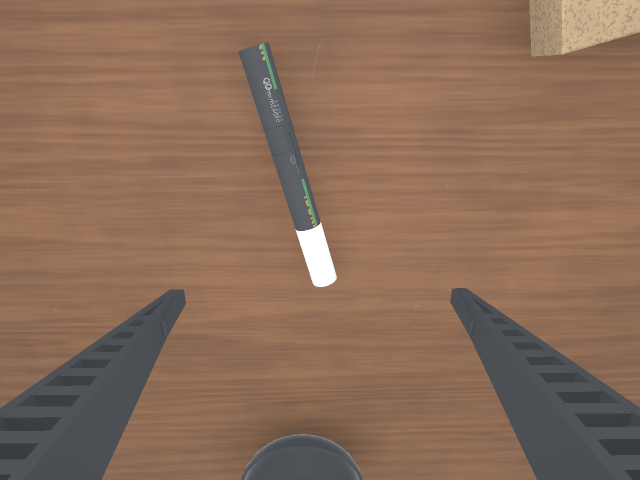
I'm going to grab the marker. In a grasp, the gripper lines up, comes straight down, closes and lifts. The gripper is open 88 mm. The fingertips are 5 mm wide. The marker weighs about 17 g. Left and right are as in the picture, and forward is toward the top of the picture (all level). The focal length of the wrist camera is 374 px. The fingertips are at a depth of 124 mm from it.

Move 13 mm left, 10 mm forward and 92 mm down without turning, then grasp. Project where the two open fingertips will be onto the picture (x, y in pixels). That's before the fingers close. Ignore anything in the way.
(213, 186) and (375, 186)

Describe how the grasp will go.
The fingers miss it, and close on air.

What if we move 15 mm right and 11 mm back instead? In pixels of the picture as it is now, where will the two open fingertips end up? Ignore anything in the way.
(235, 324) and (490, 322)

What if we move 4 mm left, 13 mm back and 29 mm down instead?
(201, 283) and (413, 282)

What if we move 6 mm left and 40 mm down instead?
(200, 245) and (405, 244)

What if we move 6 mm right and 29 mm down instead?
(222, 256) and (440, 255)

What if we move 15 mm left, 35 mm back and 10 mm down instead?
(168, 356) and (391, 355)

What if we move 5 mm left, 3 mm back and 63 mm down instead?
(218, 230) and (398, 230)

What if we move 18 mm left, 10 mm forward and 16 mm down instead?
(145, 249) and (390, 248)

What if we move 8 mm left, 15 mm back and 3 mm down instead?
(170, 327) and (418, 325)
